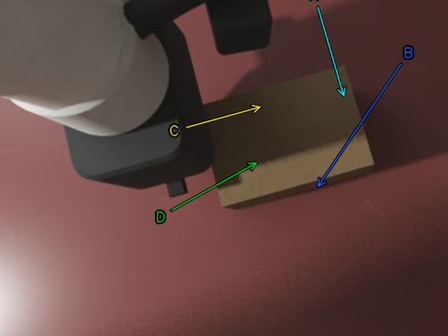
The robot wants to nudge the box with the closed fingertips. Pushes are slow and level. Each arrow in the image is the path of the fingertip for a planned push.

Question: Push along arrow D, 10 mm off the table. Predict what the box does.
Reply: It slides along with almost no turn.
